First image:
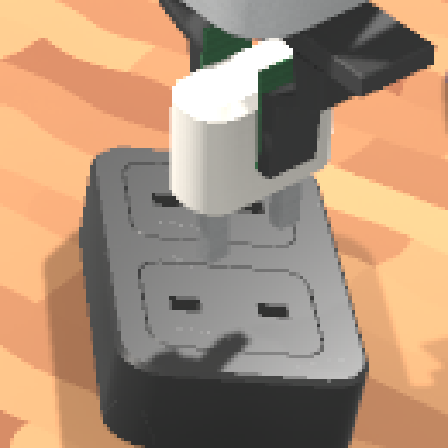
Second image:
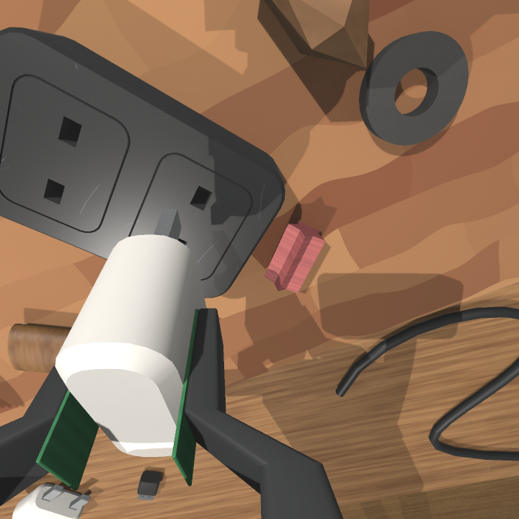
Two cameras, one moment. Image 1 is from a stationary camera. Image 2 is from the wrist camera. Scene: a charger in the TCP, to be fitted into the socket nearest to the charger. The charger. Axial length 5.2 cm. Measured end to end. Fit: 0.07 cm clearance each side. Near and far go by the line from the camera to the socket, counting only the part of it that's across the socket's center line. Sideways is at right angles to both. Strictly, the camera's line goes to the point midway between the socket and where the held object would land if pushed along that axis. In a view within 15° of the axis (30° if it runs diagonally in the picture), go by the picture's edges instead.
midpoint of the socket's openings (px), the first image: (229, 307)
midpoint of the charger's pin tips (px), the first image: (248, 240)
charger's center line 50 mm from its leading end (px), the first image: (254, 74)
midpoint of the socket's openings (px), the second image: (188, 223)
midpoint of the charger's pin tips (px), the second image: (180, 248)
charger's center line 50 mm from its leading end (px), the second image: (137, 412)
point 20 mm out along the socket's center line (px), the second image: (179, 249)
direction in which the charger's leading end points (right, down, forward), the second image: [-0.02, -0.64, 0.77]
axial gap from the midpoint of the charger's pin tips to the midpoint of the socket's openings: 20.7 mm
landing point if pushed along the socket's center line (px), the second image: (189, 221)
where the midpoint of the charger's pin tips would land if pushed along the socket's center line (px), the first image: (234, 307)

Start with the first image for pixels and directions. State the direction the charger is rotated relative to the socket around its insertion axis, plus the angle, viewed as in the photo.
counterclockwise, 32°

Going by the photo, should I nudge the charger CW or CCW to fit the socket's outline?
Nudge it 32° CW.

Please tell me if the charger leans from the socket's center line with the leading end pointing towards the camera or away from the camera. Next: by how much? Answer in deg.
away, 6°

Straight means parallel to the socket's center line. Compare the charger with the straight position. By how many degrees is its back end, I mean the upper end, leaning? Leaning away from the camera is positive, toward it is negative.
-6°

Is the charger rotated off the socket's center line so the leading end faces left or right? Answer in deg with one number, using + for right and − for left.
8

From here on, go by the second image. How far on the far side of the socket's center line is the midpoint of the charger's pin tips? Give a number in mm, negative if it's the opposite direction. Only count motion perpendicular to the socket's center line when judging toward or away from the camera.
-1.2

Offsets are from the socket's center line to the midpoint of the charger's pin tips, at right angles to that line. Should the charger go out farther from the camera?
Yes
